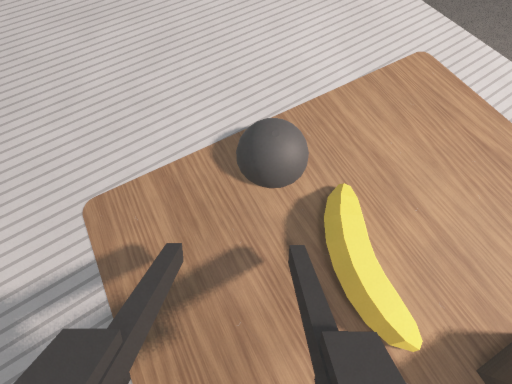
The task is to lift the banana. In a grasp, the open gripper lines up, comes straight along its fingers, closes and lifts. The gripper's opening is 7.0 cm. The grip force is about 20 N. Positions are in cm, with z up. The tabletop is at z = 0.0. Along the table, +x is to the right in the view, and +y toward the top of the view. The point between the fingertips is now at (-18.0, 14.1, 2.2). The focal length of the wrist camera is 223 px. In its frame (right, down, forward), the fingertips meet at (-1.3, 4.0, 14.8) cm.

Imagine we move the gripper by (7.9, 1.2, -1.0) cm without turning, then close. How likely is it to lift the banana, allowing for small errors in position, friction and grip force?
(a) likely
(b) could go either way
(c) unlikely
a

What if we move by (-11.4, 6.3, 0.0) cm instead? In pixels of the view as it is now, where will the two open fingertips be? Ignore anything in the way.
(40, 165) and (134, 167)

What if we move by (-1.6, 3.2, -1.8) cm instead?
(173, 211) and (262, 213)
